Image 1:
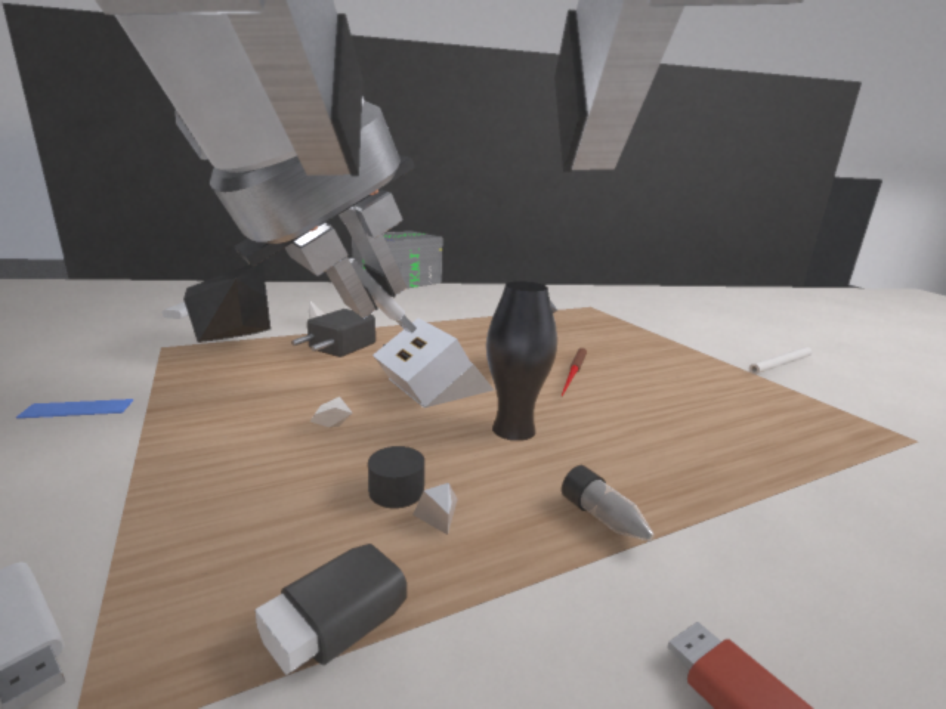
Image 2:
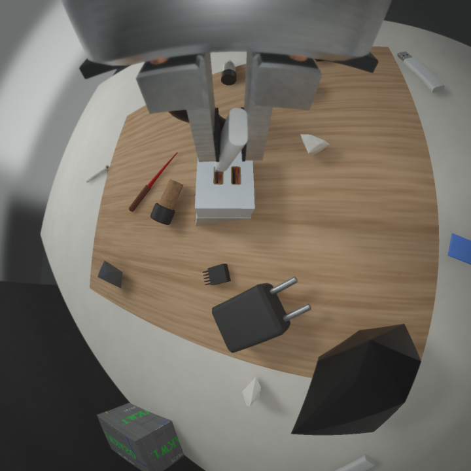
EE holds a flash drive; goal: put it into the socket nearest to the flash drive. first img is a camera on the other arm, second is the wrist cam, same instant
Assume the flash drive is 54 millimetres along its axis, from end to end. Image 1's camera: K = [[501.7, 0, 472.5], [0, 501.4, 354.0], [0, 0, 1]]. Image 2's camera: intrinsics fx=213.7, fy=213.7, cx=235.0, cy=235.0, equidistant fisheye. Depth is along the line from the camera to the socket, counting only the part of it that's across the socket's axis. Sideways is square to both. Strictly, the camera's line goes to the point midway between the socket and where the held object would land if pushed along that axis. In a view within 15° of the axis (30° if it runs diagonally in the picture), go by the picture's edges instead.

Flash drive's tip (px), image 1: [411, 329]
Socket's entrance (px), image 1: [418, 343]
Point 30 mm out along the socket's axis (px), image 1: [394, 306]
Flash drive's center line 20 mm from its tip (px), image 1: [388, 306]
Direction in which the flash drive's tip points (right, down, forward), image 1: [0.61, 0.66, 0.45]
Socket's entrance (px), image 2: [218, 175]
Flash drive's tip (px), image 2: [218, 163]
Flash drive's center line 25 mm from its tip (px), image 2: [225, 149]
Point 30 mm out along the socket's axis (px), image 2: [218, 151]
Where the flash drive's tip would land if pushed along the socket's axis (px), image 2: [218, 171]
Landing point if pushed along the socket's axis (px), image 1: [420, 344]
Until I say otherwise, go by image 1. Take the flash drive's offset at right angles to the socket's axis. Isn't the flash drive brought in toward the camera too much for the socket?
Yes
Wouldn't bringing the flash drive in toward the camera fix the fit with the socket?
No
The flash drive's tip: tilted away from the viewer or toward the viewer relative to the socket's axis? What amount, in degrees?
10.4° toward
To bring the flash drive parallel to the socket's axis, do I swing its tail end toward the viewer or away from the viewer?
Toward
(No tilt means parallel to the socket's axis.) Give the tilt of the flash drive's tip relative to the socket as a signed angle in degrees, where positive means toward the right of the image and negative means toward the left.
+10.9°
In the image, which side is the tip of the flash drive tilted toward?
Right
